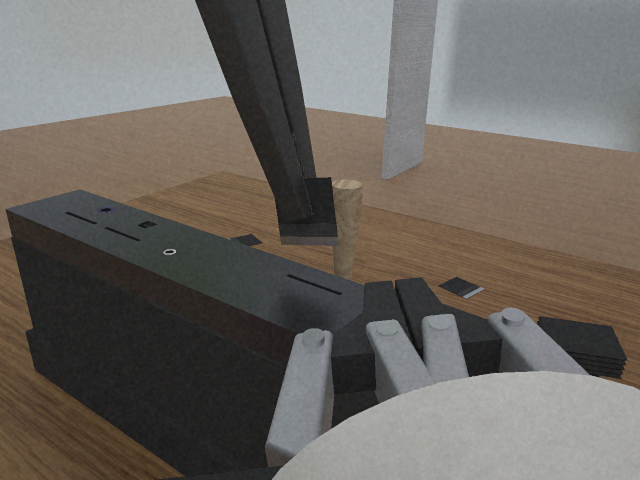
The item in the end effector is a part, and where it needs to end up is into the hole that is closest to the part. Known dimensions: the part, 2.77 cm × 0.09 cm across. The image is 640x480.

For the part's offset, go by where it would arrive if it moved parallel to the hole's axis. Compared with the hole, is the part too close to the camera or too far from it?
Too far
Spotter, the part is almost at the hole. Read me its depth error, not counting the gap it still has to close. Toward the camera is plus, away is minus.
-10.7 mm
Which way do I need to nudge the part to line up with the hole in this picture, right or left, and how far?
Right, 1.9 mm
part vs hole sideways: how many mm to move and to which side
1.9 mm, right
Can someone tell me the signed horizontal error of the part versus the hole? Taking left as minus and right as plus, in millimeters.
-1.9 mm
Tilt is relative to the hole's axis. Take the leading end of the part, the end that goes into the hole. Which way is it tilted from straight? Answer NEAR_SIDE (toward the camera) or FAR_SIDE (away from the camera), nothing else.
NEAR_SIDE
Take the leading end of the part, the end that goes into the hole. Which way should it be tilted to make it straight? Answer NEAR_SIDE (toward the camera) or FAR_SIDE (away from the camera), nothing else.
FAR_SIDE
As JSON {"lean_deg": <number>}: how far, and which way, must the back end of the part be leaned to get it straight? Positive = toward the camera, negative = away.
{"lean_deg": 6.3}
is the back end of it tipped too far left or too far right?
left
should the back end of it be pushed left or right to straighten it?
right
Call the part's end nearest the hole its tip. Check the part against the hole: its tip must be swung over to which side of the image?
Left
